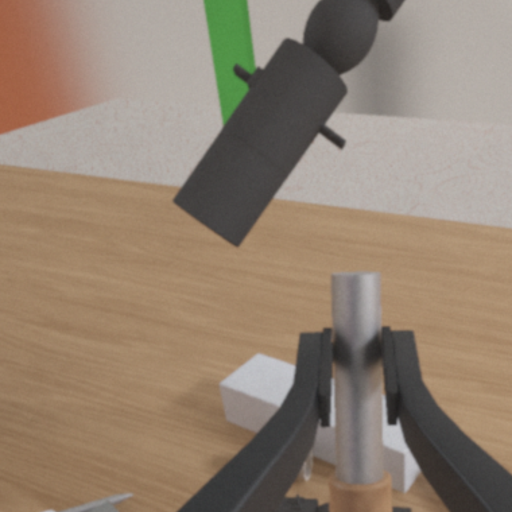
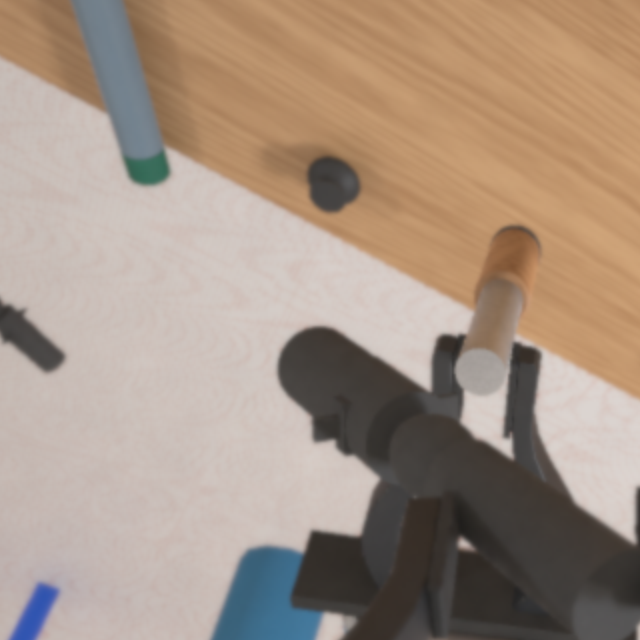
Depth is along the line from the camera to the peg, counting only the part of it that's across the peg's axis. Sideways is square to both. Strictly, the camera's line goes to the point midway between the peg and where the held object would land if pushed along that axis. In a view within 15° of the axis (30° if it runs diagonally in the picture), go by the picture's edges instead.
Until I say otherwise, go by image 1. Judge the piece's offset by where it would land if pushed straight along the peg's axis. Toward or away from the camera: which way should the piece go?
Toward the camera
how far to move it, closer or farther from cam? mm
closer, 4.0 mm
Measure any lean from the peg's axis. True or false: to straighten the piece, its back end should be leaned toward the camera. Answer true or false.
true
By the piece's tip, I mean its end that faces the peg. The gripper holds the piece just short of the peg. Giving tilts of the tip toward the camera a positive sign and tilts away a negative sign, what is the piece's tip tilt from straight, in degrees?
+2°
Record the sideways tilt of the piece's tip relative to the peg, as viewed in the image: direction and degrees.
Left, 37°
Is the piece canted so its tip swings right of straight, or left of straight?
Left
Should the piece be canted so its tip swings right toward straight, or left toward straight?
Right
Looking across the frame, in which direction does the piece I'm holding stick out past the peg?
To the left.
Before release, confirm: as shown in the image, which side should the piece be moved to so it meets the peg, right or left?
Right
